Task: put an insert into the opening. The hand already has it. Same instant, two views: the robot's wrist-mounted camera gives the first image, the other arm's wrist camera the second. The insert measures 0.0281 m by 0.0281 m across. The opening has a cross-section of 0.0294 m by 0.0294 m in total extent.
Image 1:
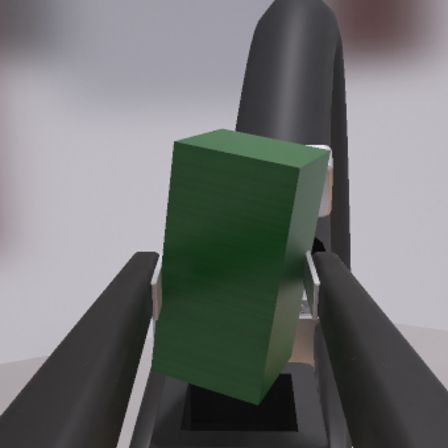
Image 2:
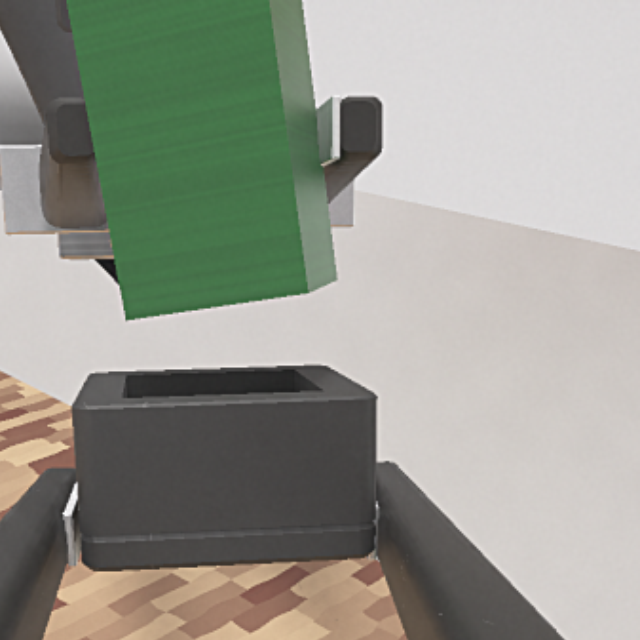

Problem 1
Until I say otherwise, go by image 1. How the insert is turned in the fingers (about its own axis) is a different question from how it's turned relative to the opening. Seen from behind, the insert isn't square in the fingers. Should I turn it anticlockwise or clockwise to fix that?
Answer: anticlockwise

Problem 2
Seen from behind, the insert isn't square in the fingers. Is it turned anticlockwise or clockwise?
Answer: clockwise

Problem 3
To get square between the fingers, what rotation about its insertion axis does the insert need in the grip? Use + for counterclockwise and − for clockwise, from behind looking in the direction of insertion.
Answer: 20.5°

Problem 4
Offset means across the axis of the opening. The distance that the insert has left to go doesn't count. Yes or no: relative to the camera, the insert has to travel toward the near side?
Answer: No

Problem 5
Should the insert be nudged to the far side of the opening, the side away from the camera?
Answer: Yes

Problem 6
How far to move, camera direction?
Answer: 3 mm away from the camera.

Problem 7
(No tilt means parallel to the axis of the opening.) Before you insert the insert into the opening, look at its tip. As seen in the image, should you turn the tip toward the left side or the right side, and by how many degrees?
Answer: The right side, 7.7 degrees

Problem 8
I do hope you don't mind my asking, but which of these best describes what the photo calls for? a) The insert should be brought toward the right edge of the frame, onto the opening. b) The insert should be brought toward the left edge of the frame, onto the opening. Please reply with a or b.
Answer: a

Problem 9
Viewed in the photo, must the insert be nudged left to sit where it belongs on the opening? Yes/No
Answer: No

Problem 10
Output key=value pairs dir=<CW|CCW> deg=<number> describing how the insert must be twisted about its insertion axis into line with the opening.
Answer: dir=CCW deg=19.5

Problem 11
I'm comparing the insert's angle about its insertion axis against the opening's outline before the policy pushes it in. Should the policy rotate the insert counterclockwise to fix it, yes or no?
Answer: Yes.
